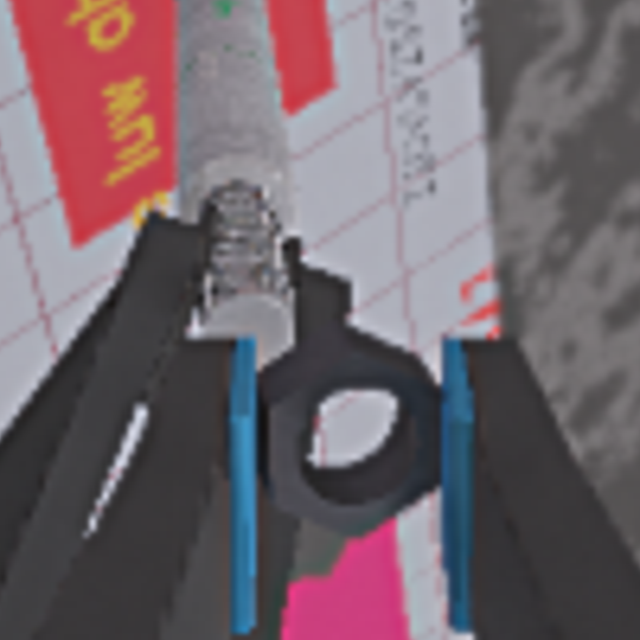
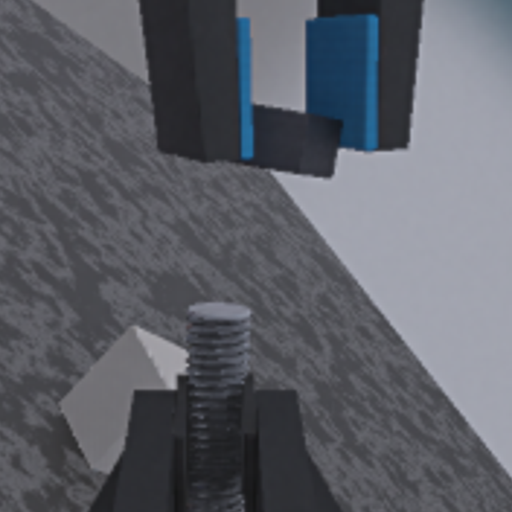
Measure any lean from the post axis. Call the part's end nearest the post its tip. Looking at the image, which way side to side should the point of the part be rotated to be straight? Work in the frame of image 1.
Right

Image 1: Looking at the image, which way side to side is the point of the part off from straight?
Left

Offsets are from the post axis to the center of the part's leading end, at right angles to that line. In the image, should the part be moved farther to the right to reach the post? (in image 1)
No

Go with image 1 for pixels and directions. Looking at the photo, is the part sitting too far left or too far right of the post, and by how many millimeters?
Too far right, 6 mm
